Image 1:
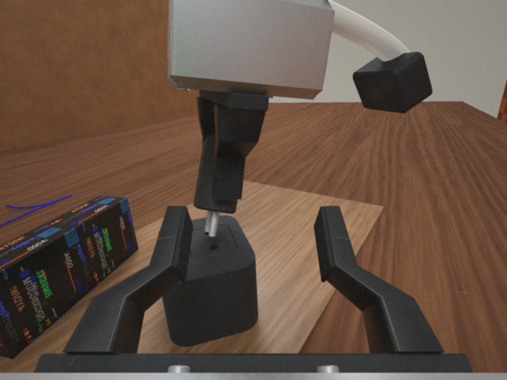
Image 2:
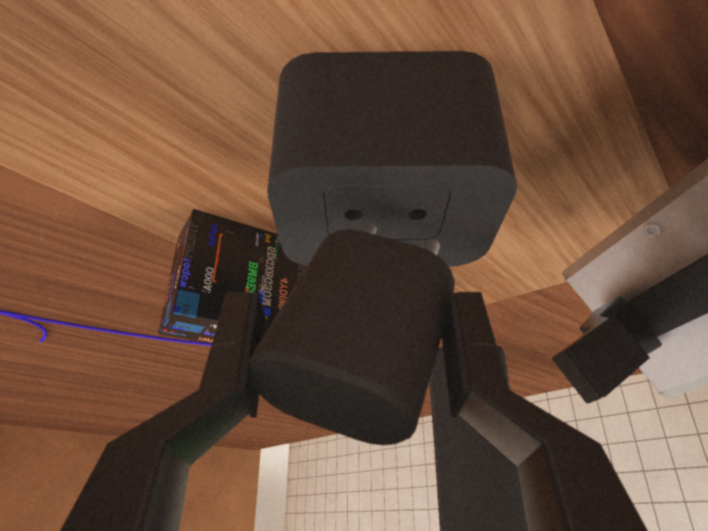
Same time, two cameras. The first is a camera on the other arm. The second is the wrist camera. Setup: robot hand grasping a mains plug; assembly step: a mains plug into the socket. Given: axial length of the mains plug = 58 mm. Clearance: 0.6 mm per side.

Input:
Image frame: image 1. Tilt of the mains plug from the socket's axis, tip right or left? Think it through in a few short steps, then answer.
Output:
Tip at (209, 234)
10 mm back along its center line: (212, 218)
If it were straight, that would be at (207, 219)
The difference has a component of 4.4 px right
At about 1.66 px/mm, that's 4.4 / 1.66 = 2.7 mm
Its rear end leans asin(2.7 / 10) = 16° that way, so its tip points left
Answer: left
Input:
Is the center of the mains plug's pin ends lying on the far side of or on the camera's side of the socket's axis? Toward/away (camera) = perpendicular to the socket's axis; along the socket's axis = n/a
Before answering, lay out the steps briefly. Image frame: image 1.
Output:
Image 1: tip at (209, 234), socket at (211, 239)
Image 2: tip at (400, 235), socket at (385, 214)
Let g be the gap along the axis, d the offset away from image 1's camera, and s the offset to the right in image 1
s ≈ -0.7 mm
In image 1 it looks 3.4 mm out along the axis: 0.86 g + 0.5 d = 3.4
In image 2 it looks 4.2 mm across the axis (right is positive): -0.99 d + 0.16 s = 4.2
Solving: g = 6.5 mm, d = -4.4 mm
Answer: camera's side
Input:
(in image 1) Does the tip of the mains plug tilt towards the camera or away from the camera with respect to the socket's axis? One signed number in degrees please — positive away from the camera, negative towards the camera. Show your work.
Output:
If it were straight, the mains plug would be seen about 61° from end-on
It's seen about 83° from end-on
Its rear end leans 83 - 61 = 22° away from the camera, so its tip points towards the camera
Answer: -22
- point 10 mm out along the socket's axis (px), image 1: (209, 226)
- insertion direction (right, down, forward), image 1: [0.04, 0.93, 0.36]
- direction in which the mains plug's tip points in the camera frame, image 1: [-0.15, 0.99, -0.05]
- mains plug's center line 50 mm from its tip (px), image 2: (340, 372)
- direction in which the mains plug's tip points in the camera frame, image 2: [0.33, -0.65, 0.69]
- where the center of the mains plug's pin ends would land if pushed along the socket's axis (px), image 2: (399, 216)
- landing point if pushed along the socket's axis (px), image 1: (210, 243)
